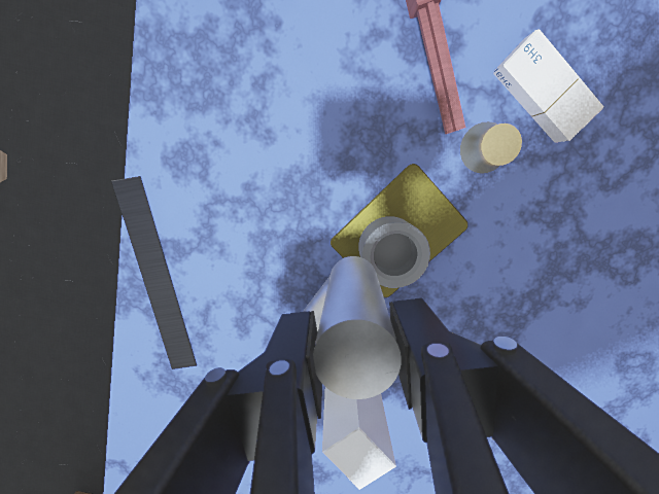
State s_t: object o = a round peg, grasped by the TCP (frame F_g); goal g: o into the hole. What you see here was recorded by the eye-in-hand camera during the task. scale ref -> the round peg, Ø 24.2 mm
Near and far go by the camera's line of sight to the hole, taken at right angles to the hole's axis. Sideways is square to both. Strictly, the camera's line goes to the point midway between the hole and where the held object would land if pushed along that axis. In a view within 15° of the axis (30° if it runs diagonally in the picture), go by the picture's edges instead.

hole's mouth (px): (396, 256)
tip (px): (353, 279)
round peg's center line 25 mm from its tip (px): (354, 296)
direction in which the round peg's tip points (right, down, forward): [0.05, -0.20, 0.98]
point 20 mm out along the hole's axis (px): (404, 266)
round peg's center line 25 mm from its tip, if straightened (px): (356, 298)
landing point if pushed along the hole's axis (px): (352, 271)
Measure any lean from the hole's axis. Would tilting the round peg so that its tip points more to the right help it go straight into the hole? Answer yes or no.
no
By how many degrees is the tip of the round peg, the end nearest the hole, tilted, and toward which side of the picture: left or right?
2° to the right
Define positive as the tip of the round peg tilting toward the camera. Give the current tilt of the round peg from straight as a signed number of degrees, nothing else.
-3
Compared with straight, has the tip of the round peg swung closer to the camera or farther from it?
farther
